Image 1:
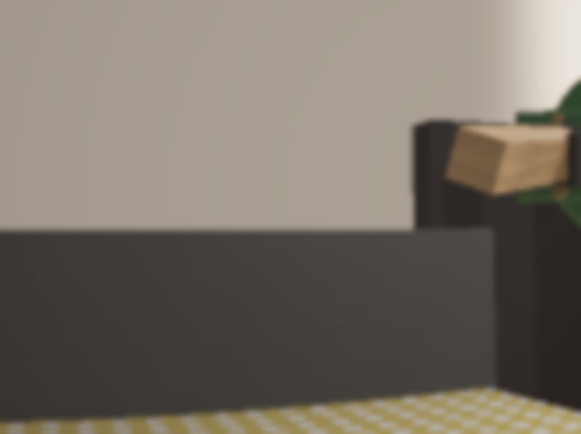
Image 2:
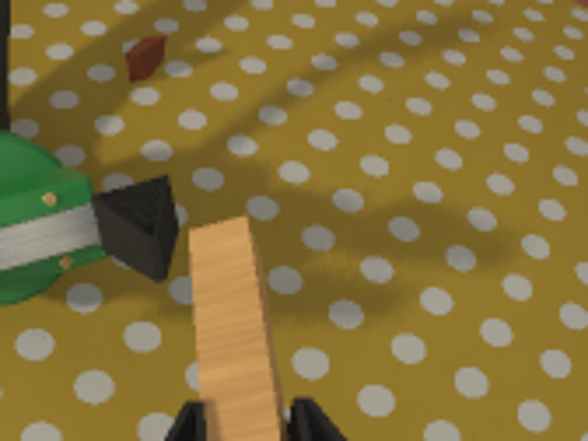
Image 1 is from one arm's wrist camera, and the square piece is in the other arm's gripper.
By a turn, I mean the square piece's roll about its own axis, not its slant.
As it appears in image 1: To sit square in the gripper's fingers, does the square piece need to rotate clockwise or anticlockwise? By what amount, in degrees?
19° anticlockwise

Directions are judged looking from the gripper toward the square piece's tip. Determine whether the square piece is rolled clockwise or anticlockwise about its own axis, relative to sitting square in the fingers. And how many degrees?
19° anticlockwise

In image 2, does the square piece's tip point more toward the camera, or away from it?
away

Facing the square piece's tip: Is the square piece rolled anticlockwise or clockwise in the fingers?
clockwise

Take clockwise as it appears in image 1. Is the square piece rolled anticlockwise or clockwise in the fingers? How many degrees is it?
19° clockwise
